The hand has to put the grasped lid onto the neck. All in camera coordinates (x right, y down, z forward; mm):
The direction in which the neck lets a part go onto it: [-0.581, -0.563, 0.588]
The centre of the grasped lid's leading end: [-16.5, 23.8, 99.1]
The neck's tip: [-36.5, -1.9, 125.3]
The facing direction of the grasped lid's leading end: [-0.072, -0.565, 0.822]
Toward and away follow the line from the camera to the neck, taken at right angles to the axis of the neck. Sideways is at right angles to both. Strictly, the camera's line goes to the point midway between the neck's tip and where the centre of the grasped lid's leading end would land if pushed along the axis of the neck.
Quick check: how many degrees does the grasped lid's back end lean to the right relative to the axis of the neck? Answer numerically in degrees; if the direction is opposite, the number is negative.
-27
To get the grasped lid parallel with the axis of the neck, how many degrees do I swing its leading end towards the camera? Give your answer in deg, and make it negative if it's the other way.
18
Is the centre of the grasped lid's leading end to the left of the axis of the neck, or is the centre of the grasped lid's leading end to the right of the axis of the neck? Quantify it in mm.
left, 5.0 mm
